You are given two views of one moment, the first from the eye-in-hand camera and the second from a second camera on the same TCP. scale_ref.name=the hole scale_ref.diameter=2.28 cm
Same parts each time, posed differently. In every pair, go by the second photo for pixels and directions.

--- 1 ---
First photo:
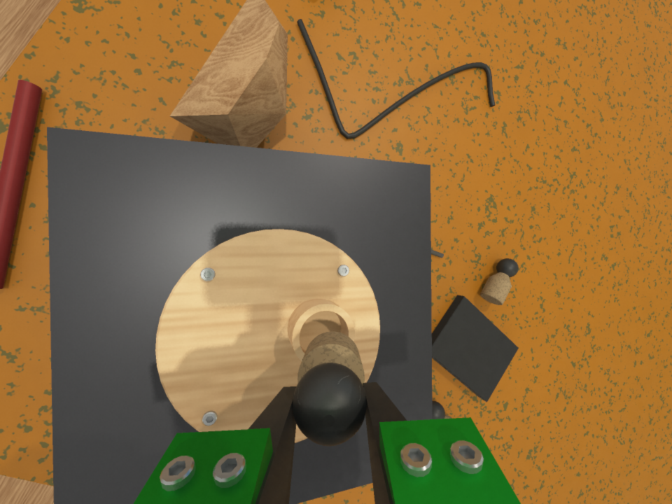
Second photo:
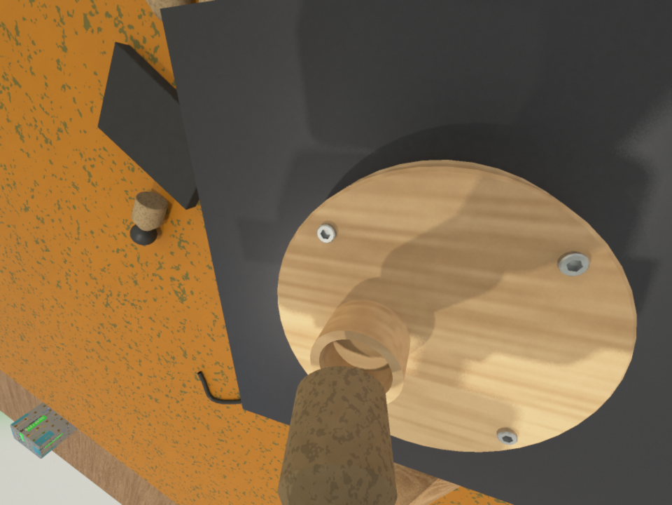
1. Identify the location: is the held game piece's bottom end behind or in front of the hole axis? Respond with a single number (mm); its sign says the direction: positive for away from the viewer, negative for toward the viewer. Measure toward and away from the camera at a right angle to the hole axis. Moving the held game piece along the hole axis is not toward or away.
-5.3
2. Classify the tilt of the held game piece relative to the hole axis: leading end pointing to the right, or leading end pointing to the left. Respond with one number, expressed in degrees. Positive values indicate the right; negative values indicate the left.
-17
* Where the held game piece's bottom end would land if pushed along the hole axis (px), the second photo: [356, 357]

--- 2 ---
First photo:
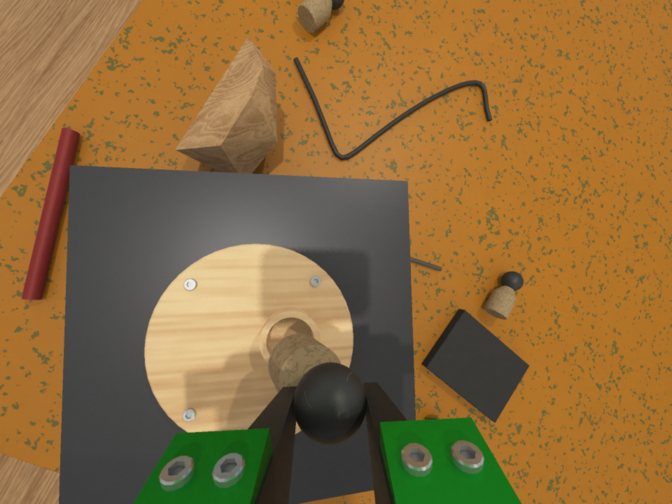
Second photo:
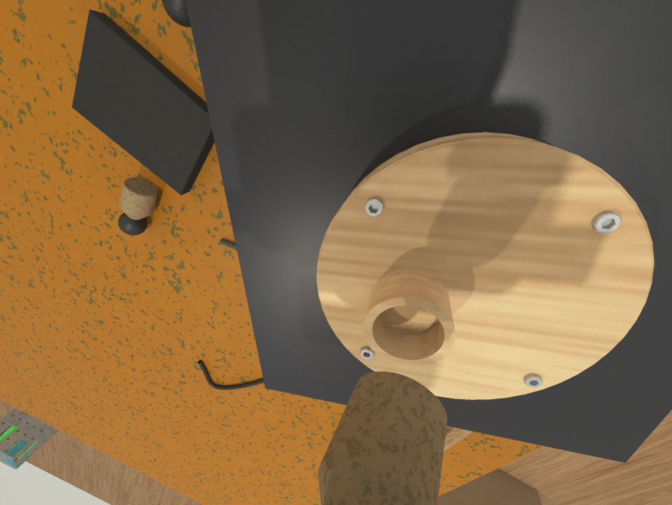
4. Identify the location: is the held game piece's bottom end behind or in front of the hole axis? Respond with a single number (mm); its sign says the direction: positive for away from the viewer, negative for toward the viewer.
-2.0
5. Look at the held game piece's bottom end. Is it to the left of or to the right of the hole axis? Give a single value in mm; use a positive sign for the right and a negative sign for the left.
-1.5
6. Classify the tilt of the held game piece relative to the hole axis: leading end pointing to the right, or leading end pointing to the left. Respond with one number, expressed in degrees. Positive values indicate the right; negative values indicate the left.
11
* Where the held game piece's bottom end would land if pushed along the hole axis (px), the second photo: [402, 328]
